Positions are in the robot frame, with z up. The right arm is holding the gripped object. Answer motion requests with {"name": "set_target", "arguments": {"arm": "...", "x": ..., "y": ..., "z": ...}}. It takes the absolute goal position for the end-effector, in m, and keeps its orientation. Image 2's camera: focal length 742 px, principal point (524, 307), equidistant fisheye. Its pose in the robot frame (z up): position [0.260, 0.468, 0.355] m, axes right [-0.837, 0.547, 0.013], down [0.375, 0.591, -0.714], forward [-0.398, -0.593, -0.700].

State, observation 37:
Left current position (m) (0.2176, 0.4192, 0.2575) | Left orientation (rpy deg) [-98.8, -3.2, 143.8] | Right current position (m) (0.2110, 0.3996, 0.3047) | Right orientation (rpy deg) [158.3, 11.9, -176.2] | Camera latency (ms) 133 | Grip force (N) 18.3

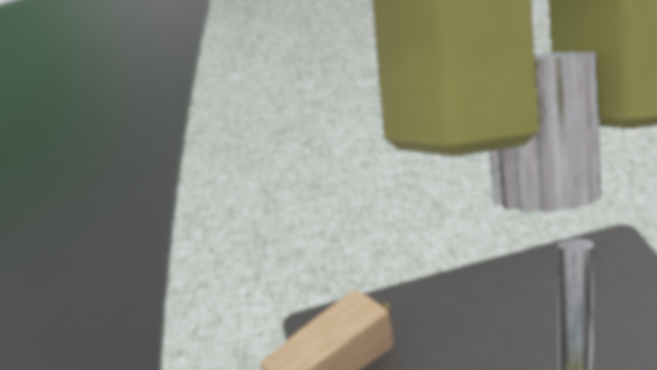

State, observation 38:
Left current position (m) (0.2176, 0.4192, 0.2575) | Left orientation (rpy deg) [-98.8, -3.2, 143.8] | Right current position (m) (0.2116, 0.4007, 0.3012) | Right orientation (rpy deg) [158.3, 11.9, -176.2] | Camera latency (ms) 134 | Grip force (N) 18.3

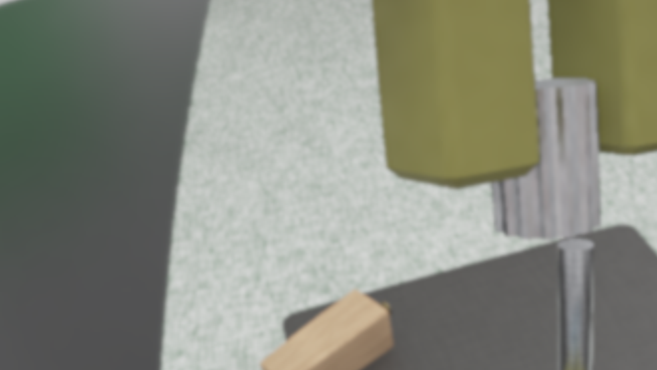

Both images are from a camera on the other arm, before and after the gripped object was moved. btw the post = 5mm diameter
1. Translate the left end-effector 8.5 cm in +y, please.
{"name": "set_target", "arguments": {"arm": "left", "x": 0.2176, "y": 0.5042, "z": 0.2575}}
